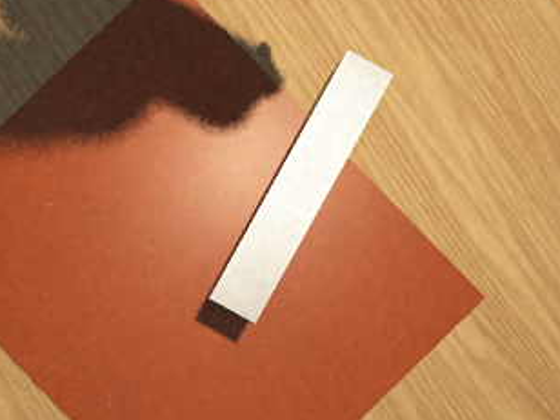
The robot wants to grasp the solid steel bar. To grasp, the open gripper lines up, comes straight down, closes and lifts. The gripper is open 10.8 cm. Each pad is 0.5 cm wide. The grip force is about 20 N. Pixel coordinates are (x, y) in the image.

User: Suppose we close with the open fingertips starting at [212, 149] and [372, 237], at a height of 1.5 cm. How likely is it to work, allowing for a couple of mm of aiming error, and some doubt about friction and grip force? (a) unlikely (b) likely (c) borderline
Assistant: b
